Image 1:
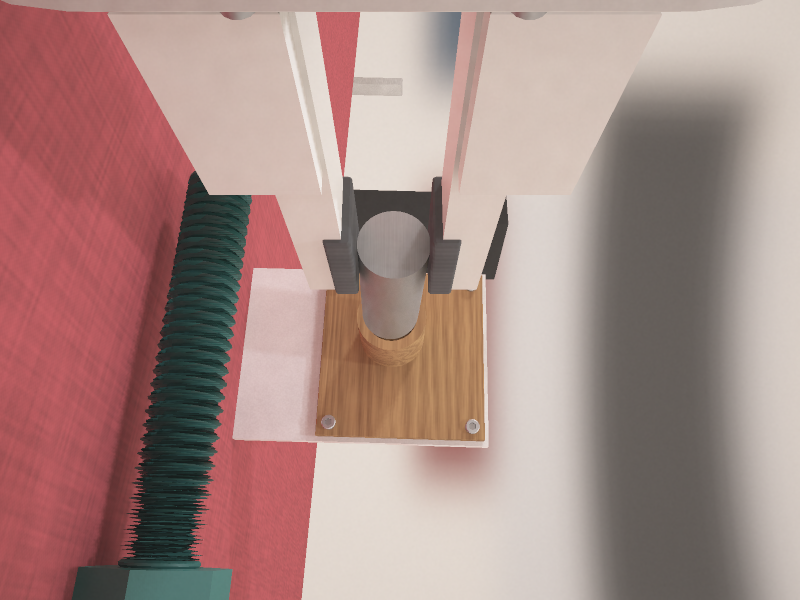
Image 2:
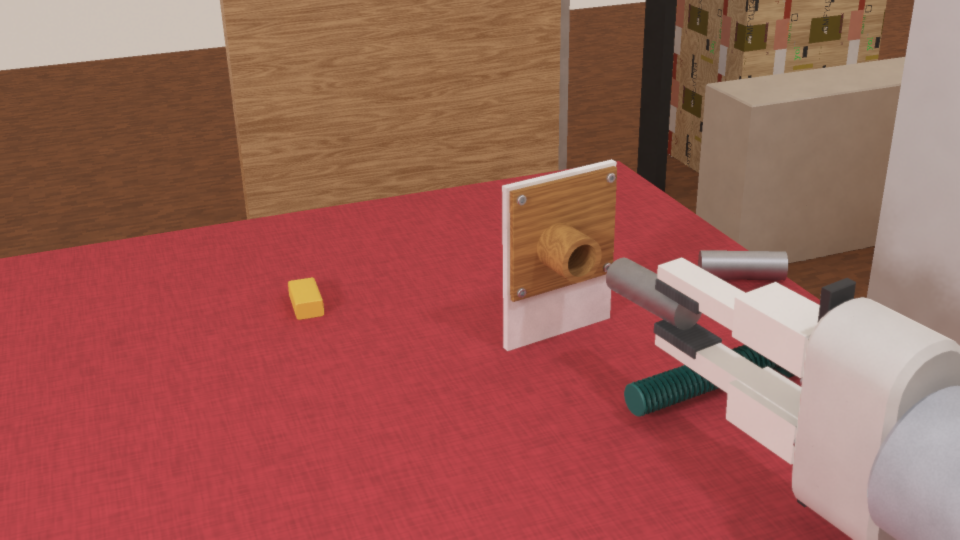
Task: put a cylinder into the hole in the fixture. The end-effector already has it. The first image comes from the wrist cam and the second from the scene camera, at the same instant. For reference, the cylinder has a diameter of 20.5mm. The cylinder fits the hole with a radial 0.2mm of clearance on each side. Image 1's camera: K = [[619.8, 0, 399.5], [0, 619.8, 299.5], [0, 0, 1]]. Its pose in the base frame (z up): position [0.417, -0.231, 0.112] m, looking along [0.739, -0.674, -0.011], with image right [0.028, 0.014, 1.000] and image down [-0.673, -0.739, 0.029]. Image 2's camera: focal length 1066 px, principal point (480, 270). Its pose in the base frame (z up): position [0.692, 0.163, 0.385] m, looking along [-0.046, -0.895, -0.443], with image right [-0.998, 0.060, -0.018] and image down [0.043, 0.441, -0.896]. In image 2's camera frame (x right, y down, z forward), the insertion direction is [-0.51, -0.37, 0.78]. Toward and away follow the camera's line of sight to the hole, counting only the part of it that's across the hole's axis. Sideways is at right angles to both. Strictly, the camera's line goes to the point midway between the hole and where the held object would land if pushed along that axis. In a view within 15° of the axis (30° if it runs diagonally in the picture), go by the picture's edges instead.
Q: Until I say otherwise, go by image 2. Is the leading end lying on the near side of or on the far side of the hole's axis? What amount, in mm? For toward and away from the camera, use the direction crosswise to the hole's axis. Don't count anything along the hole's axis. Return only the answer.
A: 5.8 mm to the far side
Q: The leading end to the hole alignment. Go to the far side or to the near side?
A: Near side
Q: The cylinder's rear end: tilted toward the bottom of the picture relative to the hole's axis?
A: No
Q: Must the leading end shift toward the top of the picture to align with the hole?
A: No
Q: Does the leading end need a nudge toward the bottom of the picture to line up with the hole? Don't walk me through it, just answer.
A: Yes
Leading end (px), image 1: (390, 312)
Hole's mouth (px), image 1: (391, 316)
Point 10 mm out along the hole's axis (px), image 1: (391, 308)
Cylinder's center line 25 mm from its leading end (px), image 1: (391, 288)
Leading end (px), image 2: (619, 274)
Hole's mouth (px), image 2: (582, 260)
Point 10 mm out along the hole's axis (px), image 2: (592, 266)
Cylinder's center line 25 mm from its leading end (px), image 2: (647, 289)
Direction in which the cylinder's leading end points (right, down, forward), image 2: [-0.52, -0.34, 0.78]
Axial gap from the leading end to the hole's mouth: 26.9 mm
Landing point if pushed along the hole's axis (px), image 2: (592, 257)
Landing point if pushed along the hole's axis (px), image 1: (391, 334)
